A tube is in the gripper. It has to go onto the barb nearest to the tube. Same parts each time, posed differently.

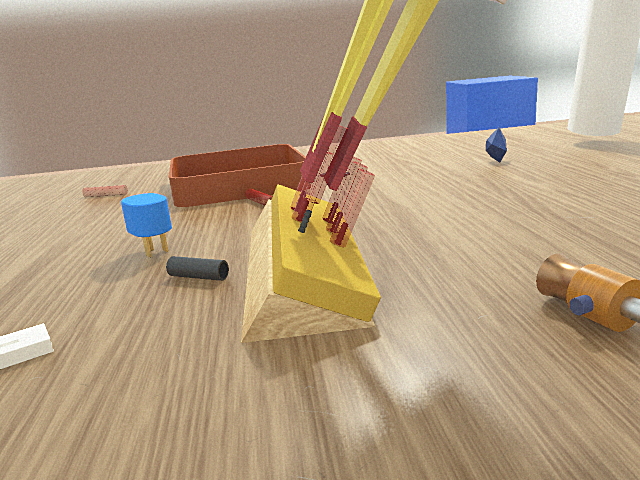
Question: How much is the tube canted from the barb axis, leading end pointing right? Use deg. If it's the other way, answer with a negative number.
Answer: 0
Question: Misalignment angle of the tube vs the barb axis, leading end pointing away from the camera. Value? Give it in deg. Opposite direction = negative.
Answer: -2
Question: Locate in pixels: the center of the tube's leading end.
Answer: [311, 200]
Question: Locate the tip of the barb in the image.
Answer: [309, 210]
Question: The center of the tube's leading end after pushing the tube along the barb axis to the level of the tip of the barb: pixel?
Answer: [308, 208]

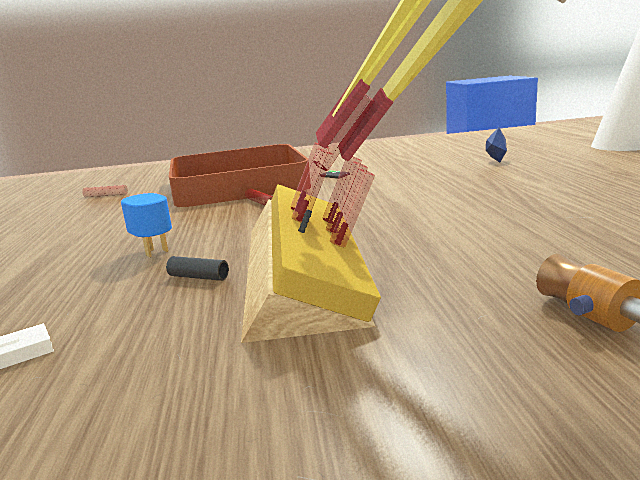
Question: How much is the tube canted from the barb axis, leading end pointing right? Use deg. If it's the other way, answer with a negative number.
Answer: -12
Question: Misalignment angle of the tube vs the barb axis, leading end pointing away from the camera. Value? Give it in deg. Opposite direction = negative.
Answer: 6
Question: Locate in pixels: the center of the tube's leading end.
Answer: [320, 165]
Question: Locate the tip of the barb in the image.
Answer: [309, 210]
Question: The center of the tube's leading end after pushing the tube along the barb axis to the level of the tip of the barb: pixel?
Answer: [303, 208]

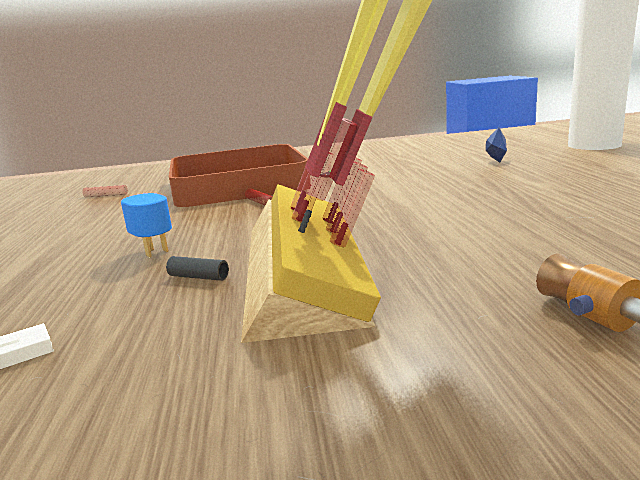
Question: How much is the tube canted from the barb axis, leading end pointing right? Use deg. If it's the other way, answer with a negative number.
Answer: -2
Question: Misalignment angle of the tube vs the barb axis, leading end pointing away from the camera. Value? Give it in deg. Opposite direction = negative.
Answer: 6
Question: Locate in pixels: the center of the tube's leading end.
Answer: [316, 196]
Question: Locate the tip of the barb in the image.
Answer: [309, 210]
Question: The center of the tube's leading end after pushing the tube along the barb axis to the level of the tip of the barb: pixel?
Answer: [310, 212]

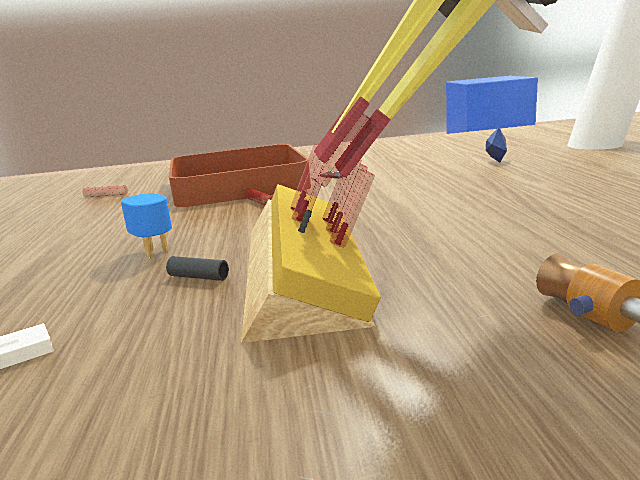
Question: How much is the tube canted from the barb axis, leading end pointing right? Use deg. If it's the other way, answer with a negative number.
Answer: -13
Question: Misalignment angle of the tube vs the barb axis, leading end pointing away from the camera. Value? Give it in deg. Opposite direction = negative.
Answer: -6
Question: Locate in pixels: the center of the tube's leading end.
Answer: [318, 182]
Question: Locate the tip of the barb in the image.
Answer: [309, 210]
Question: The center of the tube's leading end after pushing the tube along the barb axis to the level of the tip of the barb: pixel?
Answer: [308, 208]

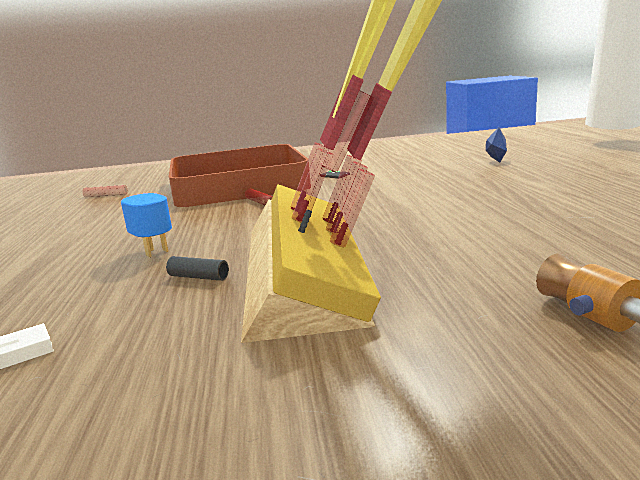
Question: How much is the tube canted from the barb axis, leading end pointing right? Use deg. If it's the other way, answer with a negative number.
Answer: -5
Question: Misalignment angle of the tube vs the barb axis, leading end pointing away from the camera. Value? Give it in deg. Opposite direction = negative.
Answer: -2
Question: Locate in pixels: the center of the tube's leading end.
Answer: [328, 168]
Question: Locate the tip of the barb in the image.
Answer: [309, 210]
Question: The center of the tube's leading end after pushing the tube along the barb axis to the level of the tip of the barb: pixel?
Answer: [312, 211]

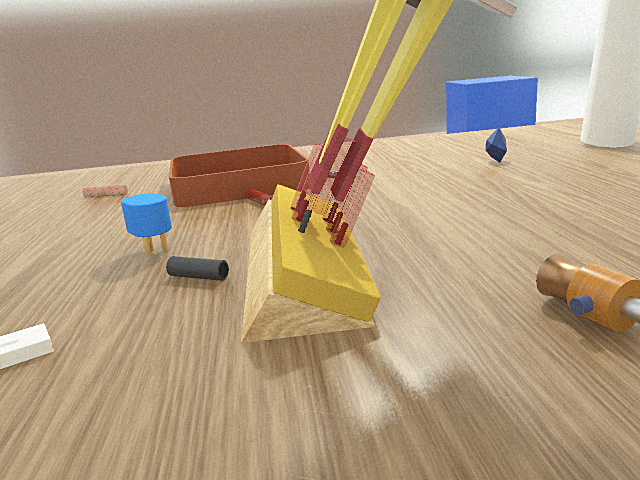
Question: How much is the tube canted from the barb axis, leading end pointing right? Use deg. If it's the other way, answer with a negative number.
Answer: -1
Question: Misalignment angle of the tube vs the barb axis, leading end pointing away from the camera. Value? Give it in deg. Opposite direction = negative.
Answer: 2
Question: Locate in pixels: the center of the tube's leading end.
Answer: [317, 211]
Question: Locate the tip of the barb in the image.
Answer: [309, 210]
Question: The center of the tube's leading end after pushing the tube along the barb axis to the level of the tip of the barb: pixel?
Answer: [317, 211]

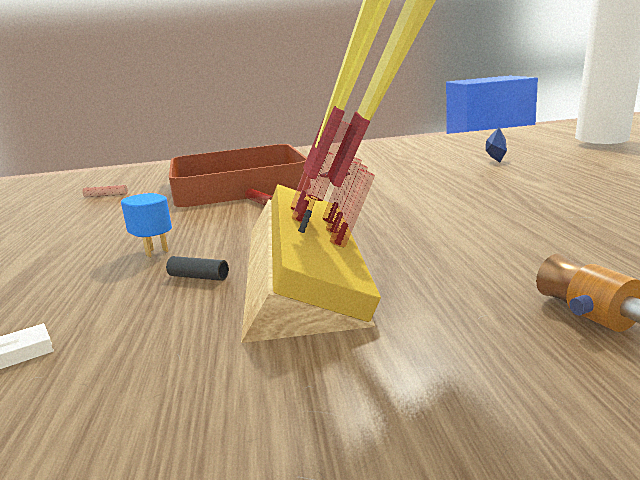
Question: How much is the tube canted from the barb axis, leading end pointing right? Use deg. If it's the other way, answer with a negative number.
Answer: 0
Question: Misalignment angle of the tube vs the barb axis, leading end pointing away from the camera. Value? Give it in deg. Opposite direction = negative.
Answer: 0
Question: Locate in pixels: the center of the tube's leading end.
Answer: [314, 197]
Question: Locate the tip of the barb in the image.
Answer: [309, 210]
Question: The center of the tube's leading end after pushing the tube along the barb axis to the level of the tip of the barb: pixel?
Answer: [309, 210]

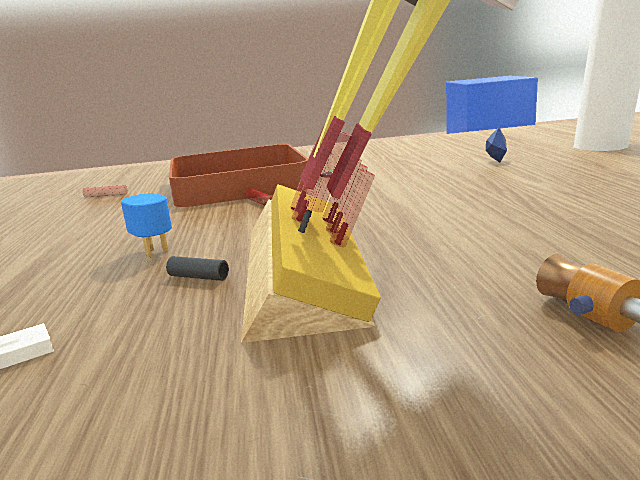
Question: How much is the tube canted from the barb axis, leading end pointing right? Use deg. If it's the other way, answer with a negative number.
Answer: 1
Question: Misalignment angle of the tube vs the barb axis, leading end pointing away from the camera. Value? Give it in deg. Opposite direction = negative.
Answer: 3
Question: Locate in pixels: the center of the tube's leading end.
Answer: [314, 209]
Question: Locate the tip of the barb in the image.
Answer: [309, 210]
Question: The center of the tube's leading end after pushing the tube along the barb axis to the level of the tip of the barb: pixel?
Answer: [312, 214]
